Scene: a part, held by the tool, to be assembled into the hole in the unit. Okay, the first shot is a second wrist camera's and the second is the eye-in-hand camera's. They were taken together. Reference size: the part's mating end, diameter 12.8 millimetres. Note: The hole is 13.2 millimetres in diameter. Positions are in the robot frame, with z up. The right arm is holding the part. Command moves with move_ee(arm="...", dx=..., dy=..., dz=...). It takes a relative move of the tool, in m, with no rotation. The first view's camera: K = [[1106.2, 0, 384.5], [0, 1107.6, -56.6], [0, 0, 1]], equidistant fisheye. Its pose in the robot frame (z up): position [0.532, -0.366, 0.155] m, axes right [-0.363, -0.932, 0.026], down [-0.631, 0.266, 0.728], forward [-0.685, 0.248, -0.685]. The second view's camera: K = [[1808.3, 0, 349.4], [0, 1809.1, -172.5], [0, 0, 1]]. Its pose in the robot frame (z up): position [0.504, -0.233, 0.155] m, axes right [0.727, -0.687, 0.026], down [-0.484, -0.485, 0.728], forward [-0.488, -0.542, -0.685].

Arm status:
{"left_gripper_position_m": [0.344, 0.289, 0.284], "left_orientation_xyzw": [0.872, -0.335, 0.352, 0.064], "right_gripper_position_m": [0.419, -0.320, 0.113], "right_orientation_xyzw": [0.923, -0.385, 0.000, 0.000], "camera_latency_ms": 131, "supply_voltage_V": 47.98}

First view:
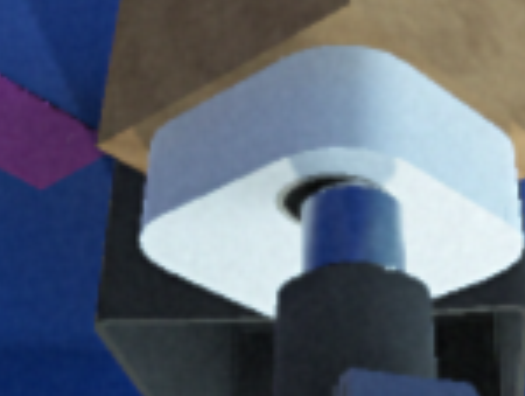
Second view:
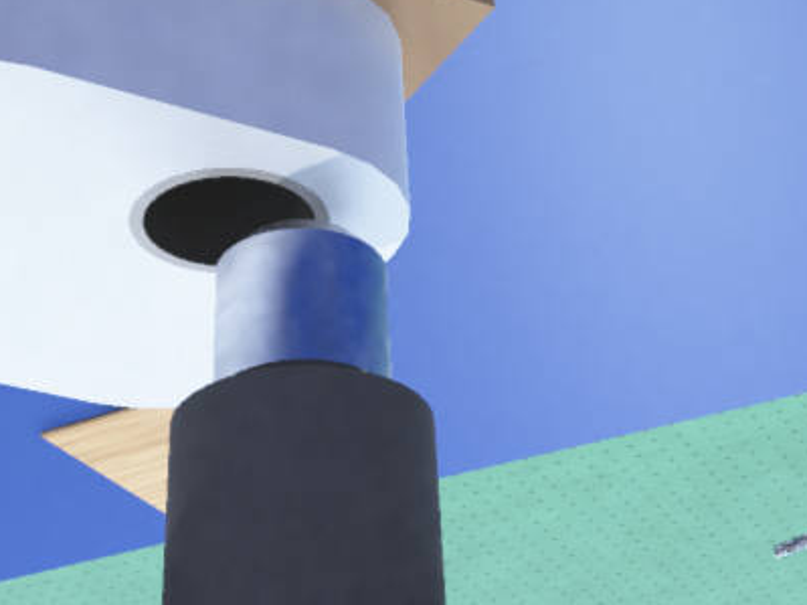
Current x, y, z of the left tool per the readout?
[0.344, 0.289, 0.284]
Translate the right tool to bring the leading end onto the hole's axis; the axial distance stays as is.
move_ee(arm="right", dx=-0.004, dy=0.004, dz=0.000)
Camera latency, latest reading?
131 ms
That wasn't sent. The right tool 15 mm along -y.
move_ee(arm="right", dx=0.000, dy=-0.015, dz=0.000)
